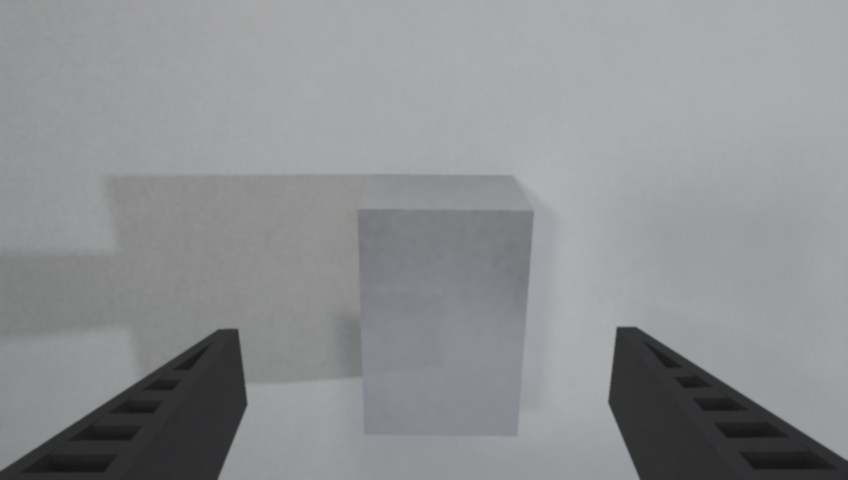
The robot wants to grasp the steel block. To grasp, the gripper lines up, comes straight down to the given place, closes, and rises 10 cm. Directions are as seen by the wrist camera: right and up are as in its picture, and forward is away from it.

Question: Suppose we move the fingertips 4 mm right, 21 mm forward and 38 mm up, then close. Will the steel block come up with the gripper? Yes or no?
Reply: Yes

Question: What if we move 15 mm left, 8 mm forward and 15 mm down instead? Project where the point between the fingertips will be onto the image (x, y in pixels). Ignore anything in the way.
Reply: [352, 437]

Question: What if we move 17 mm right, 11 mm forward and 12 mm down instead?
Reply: [512, 413]

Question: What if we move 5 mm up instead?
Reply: [427, 340]
